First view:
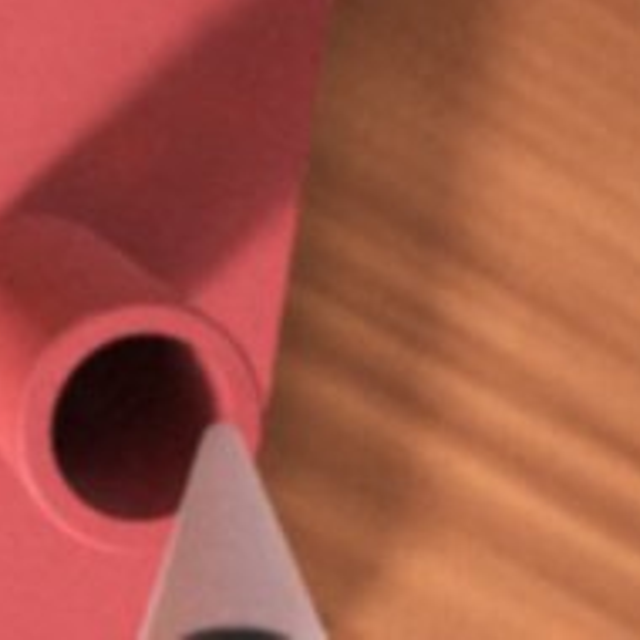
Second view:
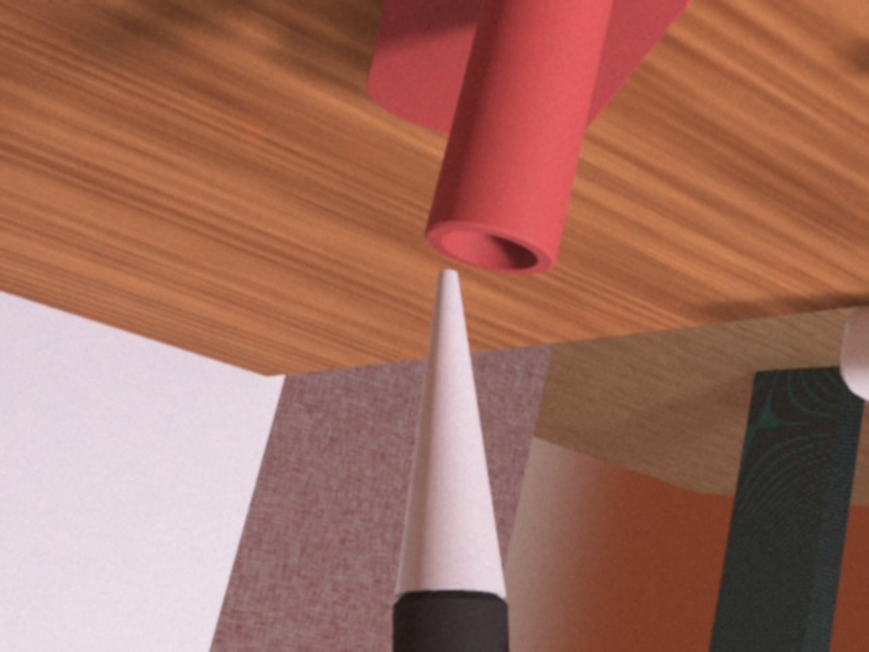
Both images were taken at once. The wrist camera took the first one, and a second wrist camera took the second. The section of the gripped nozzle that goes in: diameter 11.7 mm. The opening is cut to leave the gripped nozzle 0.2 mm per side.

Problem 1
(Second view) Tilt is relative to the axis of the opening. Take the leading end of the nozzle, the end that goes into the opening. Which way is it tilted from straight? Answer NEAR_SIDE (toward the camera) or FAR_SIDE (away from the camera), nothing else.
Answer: FAR_SIDE

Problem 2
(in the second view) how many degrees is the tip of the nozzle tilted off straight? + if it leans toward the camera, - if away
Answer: -9.3°

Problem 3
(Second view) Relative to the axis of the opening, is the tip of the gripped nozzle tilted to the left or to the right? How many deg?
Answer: Left, 13.0°
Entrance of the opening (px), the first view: (143, 427)
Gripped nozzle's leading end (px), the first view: (222, 440)
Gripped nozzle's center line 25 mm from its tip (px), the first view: (230, 621)
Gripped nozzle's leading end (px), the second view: (447, 273)
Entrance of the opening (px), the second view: (488, 251)
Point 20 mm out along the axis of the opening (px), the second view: (451, 411)
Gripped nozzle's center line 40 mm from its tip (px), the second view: (450, 620)
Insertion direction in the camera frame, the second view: [0.23, -0.95, 0.22]
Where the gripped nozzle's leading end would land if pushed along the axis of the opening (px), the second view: (455, 243)
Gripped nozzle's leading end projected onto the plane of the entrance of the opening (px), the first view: (207, 426)

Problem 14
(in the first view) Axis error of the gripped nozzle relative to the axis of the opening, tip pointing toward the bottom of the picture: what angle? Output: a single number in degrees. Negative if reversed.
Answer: -8.7

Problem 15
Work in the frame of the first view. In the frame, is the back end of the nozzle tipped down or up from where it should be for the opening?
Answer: down
